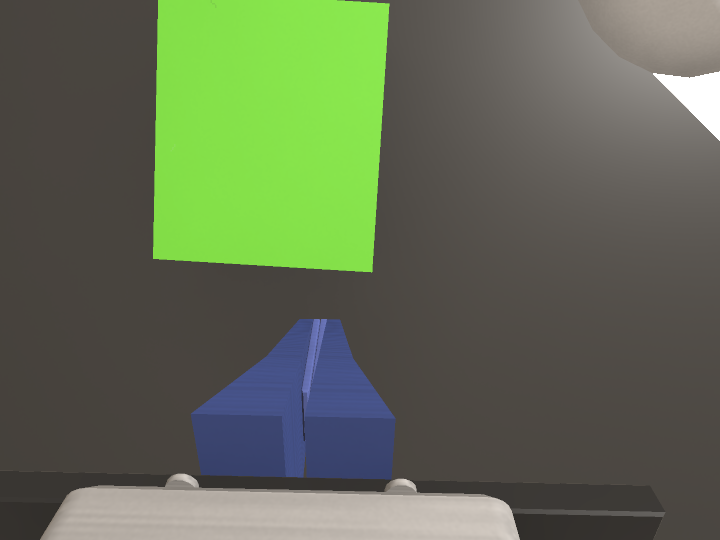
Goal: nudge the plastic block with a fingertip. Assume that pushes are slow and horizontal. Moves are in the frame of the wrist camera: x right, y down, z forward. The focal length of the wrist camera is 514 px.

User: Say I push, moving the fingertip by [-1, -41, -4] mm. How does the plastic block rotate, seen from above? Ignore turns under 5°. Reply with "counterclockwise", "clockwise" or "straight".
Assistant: counterclockwise
